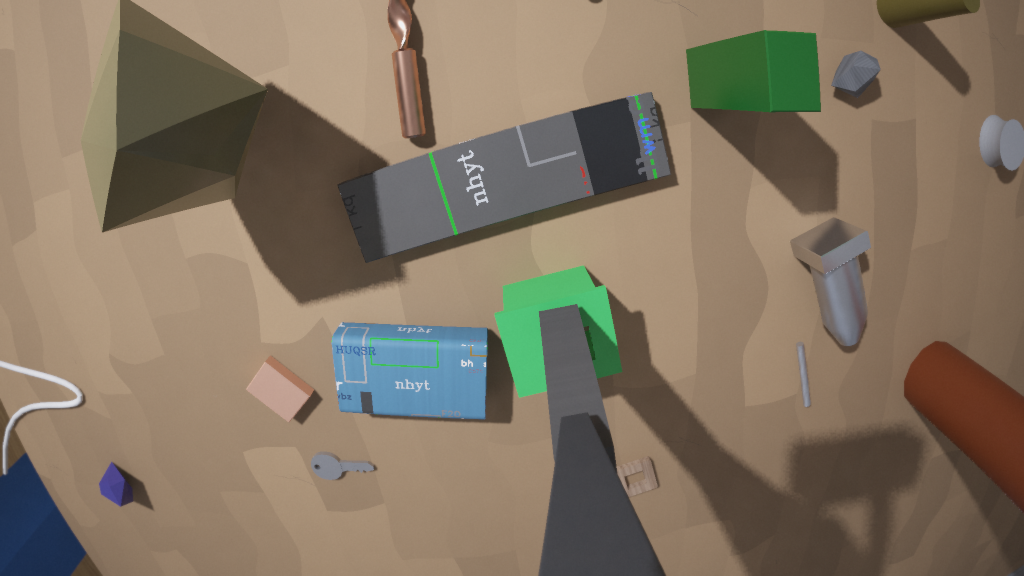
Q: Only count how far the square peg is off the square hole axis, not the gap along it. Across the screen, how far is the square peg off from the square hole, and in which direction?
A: 2.3 mm to the left
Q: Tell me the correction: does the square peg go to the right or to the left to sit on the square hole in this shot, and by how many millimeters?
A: To the right, 2.3 millimeters
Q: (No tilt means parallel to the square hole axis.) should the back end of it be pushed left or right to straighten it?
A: right
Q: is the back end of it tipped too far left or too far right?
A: left
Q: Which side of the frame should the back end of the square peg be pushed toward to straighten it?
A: Right
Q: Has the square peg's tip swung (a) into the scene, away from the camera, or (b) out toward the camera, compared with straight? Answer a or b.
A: b
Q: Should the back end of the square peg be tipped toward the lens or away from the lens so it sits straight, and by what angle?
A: Toward the lens, 3°
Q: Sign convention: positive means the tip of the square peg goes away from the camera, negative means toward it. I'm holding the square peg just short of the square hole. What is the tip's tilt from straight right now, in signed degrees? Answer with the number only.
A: -3
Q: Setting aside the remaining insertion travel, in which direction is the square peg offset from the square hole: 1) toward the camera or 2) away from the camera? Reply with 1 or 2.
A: 1
